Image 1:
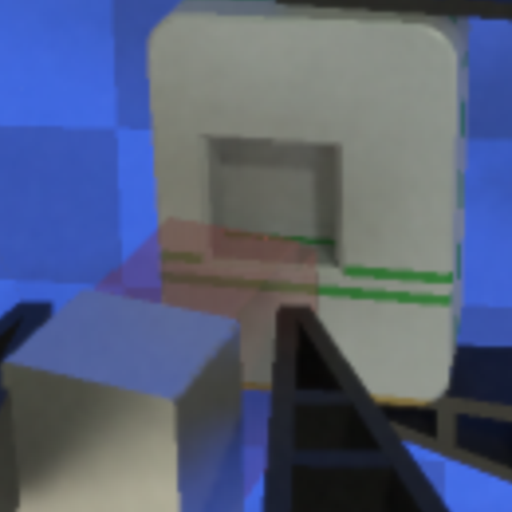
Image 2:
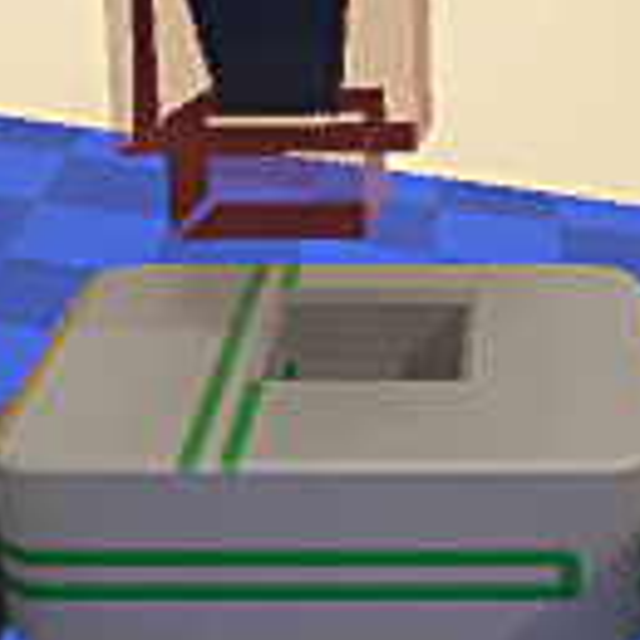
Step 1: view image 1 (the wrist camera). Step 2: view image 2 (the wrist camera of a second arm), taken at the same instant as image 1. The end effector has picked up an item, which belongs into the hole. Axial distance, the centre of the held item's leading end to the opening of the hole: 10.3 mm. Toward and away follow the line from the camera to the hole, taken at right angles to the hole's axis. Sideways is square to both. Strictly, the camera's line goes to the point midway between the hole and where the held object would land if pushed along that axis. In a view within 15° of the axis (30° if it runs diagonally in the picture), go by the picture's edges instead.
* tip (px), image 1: [257, 292]
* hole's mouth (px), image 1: [271, 206]
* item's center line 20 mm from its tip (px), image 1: [183, 382]
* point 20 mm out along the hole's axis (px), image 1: [230, 283]
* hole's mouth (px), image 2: [367, 332]
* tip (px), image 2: [284, 220]
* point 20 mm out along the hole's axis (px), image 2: [358, 105]
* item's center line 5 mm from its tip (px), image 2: [282, 159]
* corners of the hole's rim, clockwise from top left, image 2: [284, 292], [466, 292], [458, 375], [256, 375]
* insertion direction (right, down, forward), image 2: [0.00, 0.94, 0.35]
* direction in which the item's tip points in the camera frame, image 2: [0.01, 0.98, 0.19]
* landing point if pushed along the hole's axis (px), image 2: [290, 335]
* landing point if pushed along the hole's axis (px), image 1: [276, 253]
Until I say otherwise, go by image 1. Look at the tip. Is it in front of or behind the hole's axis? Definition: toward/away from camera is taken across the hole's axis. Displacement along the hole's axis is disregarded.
behind
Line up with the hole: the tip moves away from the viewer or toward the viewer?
toward
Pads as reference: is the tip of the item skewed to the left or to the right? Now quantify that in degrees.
20° right
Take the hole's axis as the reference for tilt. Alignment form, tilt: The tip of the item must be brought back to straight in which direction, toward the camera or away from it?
The tip must be brought back 5° away from the camera.
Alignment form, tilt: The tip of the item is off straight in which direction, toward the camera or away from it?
The tip is off straight by 5° toward the camera.
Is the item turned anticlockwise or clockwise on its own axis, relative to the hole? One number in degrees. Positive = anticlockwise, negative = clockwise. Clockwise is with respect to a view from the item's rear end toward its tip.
-1
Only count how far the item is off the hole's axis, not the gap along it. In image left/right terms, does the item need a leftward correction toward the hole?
Yes
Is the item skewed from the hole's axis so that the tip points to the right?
yes
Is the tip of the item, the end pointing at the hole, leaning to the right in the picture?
Yes
